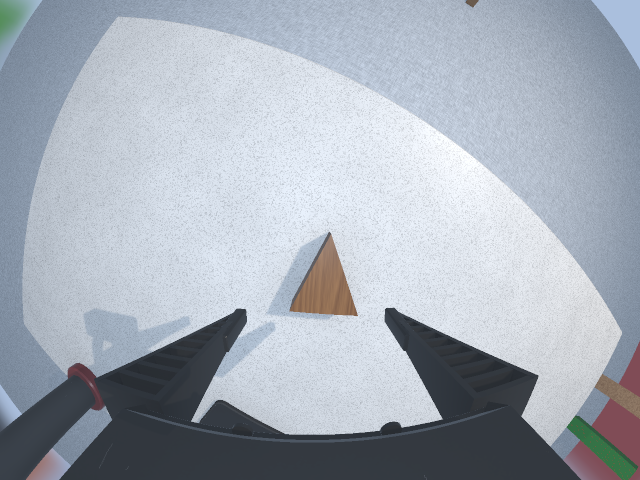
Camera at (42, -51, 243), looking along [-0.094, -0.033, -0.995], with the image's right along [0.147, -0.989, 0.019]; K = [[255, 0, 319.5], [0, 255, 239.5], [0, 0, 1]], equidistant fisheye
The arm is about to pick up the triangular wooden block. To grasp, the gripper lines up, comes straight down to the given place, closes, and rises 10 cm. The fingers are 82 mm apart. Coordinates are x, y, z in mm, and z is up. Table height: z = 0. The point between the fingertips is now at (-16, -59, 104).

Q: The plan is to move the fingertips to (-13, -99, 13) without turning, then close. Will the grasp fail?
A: Yes.
